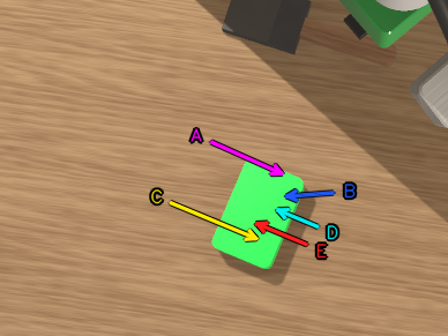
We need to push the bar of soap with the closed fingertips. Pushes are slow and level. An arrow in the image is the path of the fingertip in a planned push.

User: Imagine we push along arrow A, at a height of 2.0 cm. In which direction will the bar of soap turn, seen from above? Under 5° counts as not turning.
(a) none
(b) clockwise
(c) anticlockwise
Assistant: b
